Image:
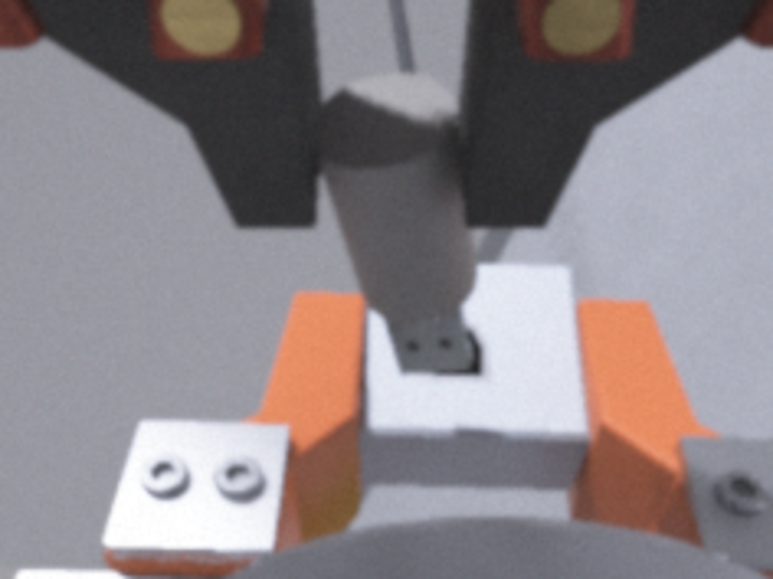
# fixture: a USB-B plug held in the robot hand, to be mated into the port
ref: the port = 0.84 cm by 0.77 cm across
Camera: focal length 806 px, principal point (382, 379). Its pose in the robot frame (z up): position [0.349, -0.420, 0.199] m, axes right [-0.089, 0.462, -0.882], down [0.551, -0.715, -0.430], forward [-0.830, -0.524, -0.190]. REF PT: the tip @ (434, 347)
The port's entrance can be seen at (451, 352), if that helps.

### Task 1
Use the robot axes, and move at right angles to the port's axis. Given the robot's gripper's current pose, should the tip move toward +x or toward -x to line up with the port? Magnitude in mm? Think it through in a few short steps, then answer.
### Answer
Move to the right ≈ 2.1 mm, along [0.03, 0.42, -0.91]
Move away from the viewer ≈ 8.3 mm, along [-0.91, 0.38, 0.15]
x: 2.1 × 0.03 + 8.3 × -0.91 = -7.5 mm
So: -x, 7.5 mm
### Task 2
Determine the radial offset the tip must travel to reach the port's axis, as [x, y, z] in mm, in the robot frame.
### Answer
[-7.5, 4.0, -0.7]
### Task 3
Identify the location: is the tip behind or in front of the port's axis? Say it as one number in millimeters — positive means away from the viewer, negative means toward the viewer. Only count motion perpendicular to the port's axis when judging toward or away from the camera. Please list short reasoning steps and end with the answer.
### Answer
Tip at (434, 347), port at (451, 352)
Gap along the axis ≈ 12.7 mm
Pushed straight in, it lands at (430, 402)
Its miss has a component of 52.8 px toward the viewer
Scale that way ≈ 6.38 px/mm
Offset = 52.8 / 6.38 = 8.3 mm
So: -8.3
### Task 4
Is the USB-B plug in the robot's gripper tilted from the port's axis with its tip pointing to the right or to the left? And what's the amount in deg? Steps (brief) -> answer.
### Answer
Tip at (434, 347)
30 mm back along its center line: (388, 148)
If it were straight, that would be at (452, 144)
The difference has a component of 63.0 px to the left
At about 11.8 px/mm, that's 63.0 / 11.8 = 5.3 mm
Its back end leans asin(5.3 / 30) = 10° that way, so its tip points to the right
So: Right, 10°
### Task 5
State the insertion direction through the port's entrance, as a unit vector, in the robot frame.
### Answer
[-0.41, -0.82, -0.40]
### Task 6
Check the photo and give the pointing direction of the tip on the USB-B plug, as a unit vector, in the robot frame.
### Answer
[-0.41, -0.73, -0.55]
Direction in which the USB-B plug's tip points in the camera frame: [0.18, 0.53, 0.83]
